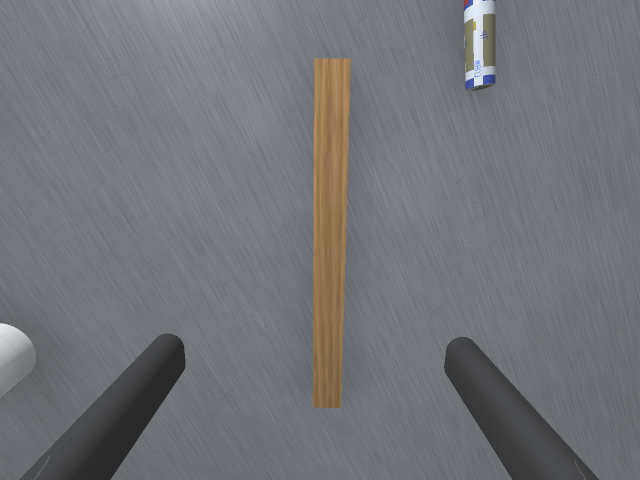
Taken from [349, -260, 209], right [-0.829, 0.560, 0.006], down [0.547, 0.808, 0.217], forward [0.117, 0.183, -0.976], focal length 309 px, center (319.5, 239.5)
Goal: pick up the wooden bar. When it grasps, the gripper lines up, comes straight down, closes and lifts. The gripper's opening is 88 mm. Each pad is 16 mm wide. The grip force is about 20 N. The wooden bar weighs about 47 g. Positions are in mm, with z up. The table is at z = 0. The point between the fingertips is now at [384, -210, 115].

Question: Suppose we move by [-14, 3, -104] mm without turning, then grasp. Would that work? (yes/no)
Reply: yes

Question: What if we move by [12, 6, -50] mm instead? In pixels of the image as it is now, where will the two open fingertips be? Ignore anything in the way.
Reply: [215, 319] and [389, 321]

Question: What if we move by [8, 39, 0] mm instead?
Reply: [235, 446] and [476, 448]

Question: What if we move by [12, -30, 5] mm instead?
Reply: [87, 310] and [371, 313]
